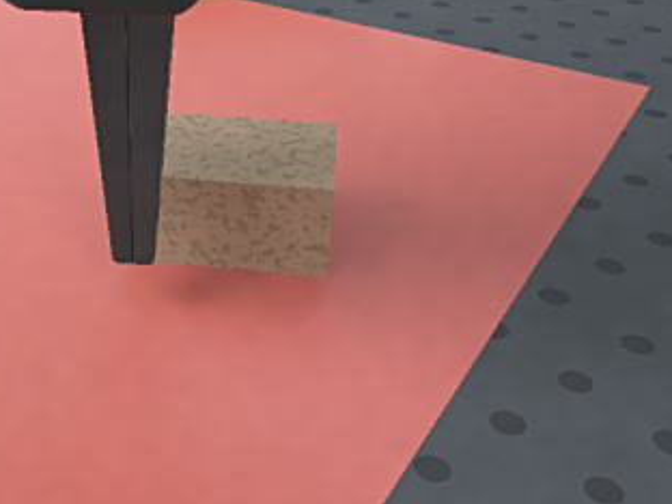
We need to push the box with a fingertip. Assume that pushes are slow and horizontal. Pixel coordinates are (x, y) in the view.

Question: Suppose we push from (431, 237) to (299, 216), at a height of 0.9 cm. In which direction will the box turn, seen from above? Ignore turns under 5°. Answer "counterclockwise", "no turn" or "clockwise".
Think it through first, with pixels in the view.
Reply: In the view, it goes mostly left.
The center of mass is at (233, 189). Projected to the push's height, it's at (232, 206).
The push's line passes through the center of mass.
Pushing left, through the center of mass, slides it with almost no turn.
Answer: no turn
